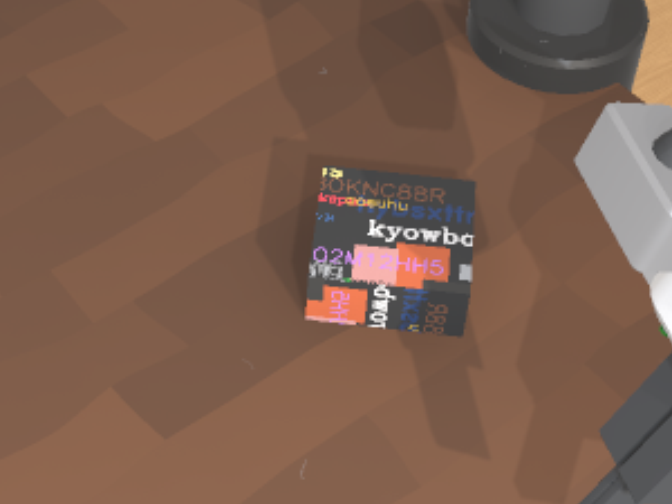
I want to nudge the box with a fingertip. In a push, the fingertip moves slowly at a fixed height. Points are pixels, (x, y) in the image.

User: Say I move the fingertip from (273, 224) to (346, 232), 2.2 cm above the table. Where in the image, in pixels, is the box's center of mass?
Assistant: (391, 249)

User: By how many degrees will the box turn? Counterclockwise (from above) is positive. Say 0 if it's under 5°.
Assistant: 0
